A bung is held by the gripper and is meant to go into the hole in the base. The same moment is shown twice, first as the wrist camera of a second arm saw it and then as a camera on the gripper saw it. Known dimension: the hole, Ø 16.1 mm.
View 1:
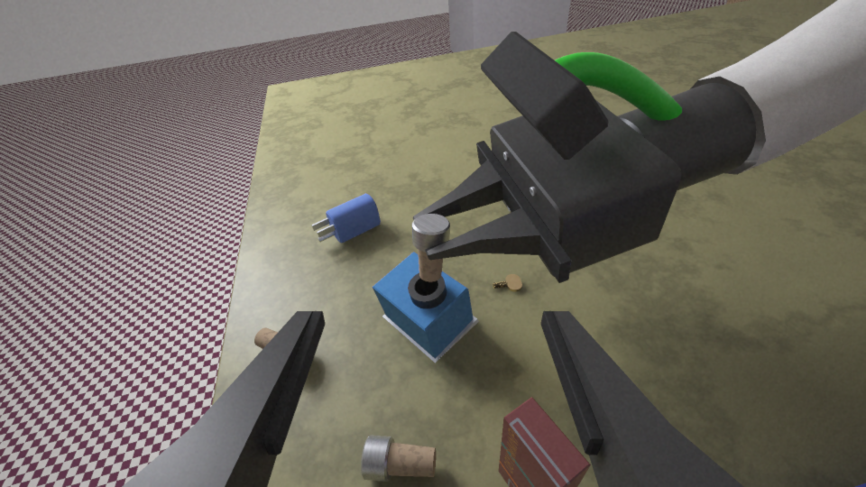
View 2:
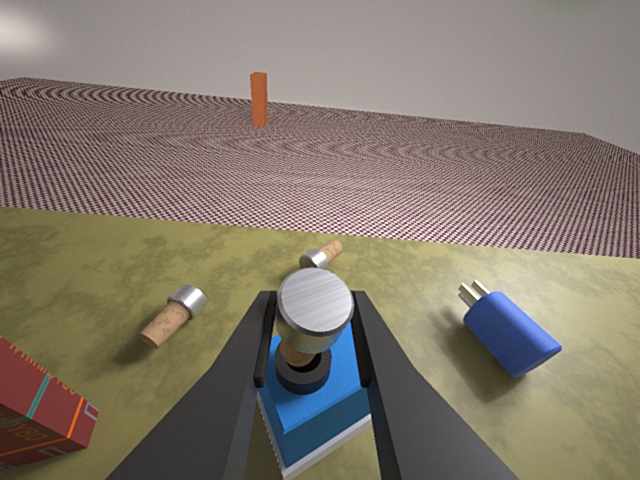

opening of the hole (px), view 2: (303, 354)
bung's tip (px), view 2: (298, 347)
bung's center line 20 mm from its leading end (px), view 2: (306, 325)
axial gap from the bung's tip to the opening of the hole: 12.2 mm
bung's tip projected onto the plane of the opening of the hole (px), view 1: (433, 285)
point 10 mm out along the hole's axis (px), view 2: (303, 340)
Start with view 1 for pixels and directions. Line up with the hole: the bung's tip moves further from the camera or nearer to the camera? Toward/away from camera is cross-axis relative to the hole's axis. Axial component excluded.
further
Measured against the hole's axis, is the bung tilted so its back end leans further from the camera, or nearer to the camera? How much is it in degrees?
further, 9.5°
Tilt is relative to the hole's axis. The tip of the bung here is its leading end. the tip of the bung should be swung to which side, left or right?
right
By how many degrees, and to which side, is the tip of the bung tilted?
12.7° to the left
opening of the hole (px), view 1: (426, 285)
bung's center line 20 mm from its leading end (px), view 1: (430, 249)
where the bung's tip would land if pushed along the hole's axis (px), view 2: (298, 364)
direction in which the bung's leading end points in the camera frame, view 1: [-0.02, 0.81, 0.58]
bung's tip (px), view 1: (430, 274)
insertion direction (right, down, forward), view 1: [0.16, 0.67, 0.73]
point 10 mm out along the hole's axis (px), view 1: (423, 276)
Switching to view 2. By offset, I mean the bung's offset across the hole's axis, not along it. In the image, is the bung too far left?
Yes
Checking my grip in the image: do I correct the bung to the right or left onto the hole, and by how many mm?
Right, 2.2 mm
